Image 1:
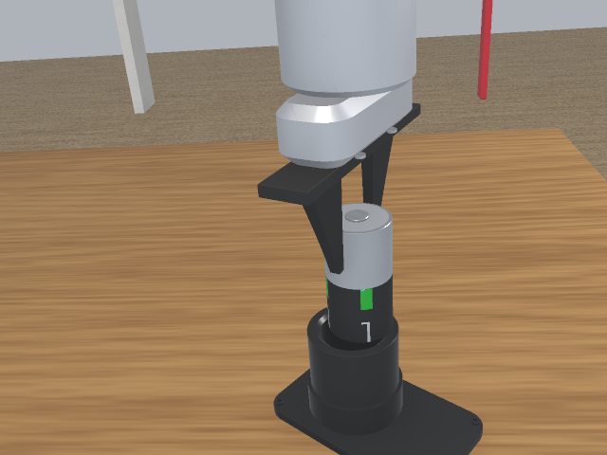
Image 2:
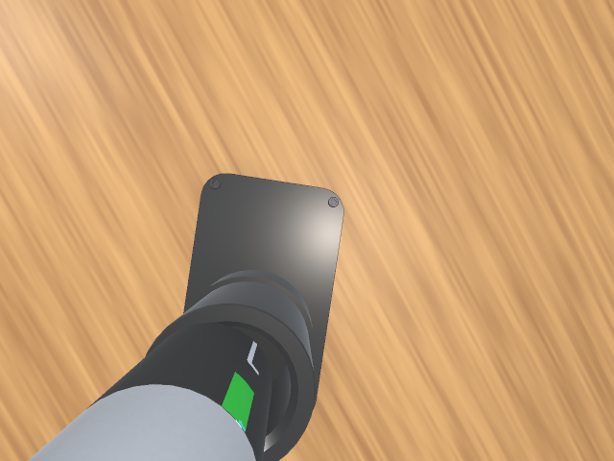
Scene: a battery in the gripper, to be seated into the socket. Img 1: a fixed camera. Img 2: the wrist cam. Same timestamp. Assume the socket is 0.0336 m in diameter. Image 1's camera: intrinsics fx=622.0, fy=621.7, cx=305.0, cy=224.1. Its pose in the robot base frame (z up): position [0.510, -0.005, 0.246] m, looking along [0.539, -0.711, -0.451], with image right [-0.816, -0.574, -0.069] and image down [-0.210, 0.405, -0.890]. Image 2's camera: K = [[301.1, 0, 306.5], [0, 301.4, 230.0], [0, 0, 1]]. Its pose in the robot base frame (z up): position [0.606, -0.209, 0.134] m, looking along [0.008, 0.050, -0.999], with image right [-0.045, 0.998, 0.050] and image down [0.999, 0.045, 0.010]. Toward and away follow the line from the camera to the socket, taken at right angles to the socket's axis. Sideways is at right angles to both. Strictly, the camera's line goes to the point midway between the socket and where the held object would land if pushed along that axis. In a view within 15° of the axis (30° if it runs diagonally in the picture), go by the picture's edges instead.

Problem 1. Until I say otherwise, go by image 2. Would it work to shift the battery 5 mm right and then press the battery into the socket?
Yes. It's already straight, so go ahead.
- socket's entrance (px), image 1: (352, 327)
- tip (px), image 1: (360, 323)
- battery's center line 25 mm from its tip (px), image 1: (359, 282)
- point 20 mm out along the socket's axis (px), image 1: (351, 294)
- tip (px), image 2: (208, 384)
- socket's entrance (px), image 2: (227, 392)
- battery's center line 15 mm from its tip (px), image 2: (189, 421)
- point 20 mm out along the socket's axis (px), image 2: (205, 447)
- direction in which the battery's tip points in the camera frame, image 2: [-0.05, -0.01, 1.00]
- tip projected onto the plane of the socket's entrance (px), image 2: (209, 384)
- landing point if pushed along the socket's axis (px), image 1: (360, 323)
